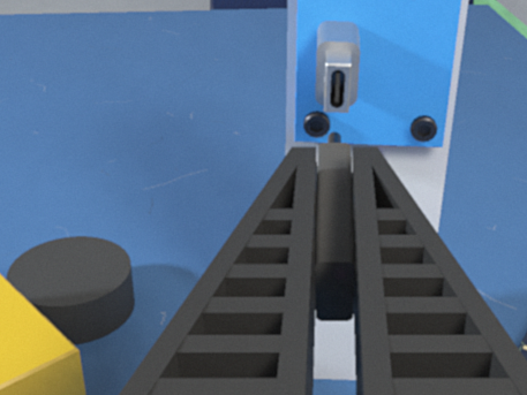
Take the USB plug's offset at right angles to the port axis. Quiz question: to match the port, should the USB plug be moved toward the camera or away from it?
Toward it

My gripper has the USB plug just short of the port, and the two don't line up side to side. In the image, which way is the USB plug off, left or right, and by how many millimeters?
Left, 1 mm
